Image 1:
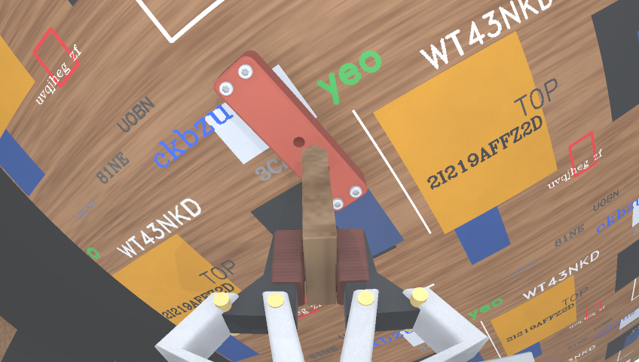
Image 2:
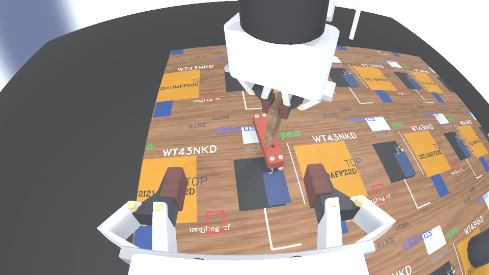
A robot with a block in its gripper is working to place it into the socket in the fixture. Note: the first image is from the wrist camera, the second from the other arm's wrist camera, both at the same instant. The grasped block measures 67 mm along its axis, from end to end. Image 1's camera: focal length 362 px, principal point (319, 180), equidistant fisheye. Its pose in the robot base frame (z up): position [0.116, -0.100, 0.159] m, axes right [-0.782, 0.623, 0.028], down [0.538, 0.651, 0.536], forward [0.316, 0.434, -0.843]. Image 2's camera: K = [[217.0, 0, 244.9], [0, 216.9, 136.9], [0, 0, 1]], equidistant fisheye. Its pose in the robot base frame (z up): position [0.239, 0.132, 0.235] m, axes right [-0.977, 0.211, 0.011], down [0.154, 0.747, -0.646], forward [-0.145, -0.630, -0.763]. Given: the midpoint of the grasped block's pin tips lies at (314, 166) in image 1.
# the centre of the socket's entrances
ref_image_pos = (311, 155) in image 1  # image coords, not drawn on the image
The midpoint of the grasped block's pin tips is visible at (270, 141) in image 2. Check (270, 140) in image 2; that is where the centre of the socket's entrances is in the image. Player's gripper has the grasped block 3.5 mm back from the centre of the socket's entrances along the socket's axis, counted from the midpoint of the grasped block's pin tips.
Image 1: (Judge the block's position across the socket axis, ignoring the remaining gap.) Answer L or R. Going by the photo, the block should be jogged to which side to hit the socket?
L

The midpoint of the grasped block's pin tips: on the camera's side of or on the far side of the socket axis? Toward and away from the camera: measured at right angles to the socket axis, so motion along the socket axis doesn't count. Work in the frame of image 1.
far side

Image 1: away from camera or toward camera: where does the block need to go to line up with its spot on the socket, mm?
toward camera, 3 mm

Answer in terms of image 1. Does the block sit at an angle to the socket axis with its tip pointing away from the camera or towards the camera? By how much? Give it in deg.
1° away

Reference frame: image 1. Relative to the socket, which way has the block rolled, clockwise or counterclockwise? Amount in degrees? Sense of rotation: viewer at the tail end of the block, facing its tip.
38° clockwise

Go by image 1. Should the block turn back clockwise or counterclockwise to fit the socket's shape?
counterclockwise

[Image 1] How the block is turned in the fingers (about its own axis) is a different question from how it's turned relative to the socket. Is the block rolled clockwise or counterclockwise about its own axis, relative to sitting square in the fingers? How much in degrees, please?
0°

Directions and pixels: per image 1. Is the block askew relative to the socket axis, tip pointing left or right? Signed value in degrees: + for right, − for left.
-1
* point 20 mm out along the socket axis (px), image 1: (312, 179)
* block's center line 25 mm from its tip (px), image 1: (316, 197)
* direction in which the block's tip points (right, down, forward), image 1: [-0.04, -0.53, 0.85]
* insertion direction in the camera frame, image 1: [-0.03, -0.54, 0.84]
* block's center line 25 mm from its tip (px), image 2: (273, 128)
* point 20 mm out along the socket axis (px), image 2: (272, 130)
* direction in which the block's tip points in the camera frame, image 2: [-0.03, 0.65, 0.76]
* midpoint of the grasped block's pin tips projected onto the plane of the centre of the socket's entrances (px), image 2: (270, 142)
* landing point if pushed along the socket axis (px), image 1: (314, 162)
